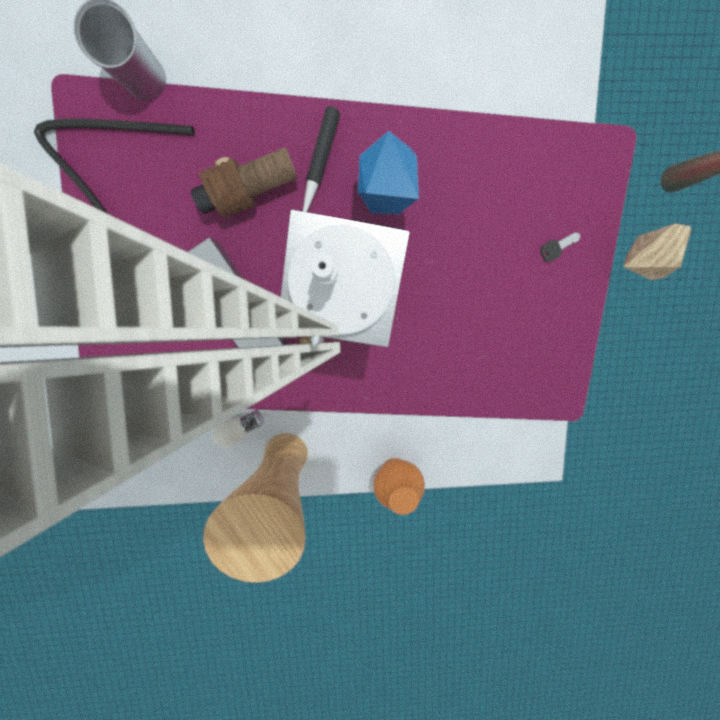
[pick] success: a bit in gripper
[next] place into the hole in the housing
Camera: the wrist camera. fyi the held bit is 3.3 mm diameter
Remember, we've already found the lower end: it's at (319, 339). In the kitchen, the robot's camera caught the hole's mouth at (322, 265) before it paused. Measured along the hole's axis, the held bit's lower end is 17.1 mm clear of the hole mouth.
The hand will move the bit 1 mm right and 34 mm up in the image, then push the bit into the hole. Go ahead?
Not yet. Swing the bit's top 2.9° left and 7.1° down in the image, pivoting on its lower end. Then make that move, and slide it straight in.
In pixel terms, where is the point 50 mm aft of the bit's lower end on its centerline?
(316, 339)
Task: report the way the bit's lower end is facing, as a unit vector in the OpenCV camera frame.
[-0.10, -0.06, 0.99]
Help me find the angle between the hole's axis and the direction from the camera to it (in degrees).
6.3°
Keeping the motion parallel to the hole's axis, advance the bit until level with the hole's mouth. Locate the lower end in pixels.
(322, 335)
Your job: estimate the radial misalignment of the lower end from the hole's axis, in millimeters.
34 mm
